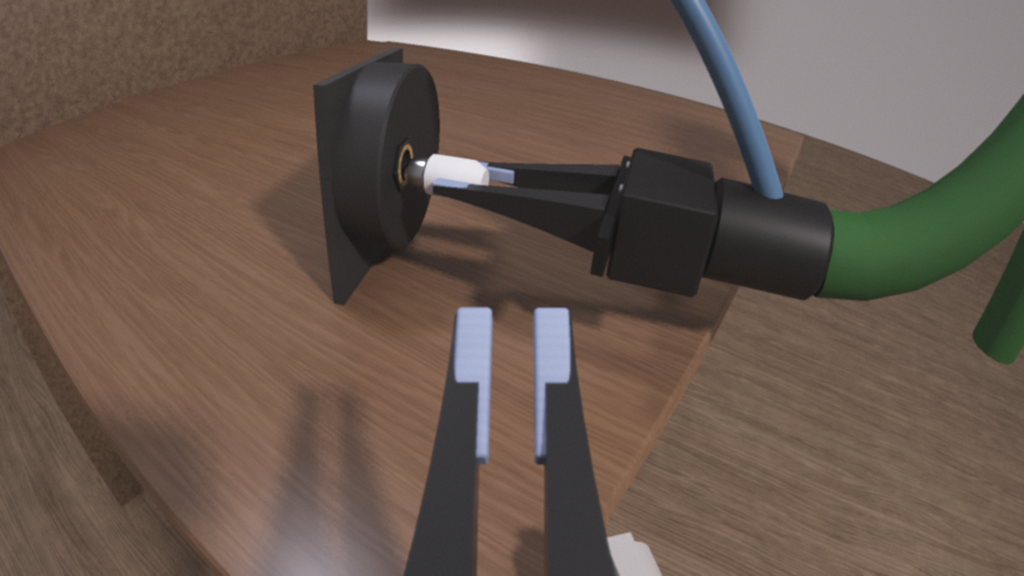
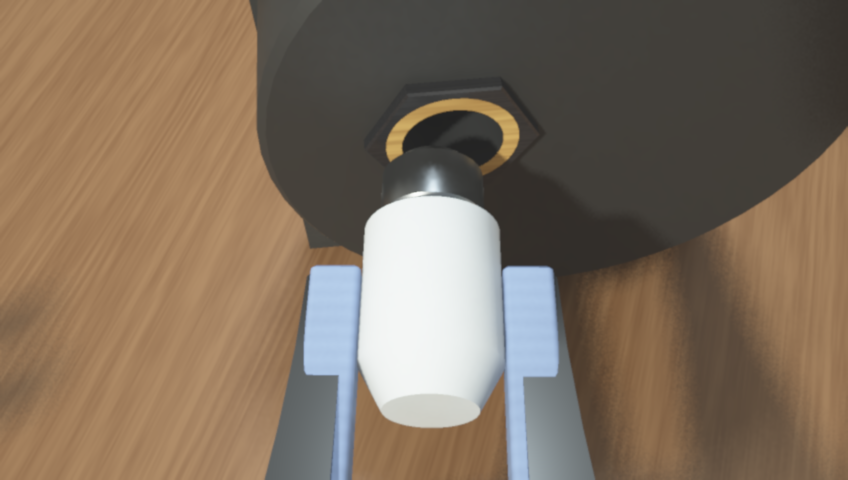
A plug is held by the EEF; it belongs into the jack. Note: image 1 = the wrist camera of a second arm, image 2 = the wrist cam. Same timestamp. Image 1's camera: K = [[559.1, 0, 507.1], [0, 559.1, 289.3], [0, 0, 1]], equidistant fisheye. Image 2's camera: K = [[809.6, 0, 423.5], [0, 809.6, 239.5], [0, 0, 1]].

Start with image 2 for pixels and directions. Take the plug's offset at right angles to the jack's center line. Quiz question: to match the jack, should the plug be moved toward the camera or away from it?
Toward it
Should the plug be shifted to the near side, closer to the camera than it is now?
Yes
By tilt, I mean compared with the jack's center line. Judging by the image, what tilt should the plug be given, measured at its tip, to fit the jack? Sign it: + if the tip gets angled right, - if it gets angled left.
-7°
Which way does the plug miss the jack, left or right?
left
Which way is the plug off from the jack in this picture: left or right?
left
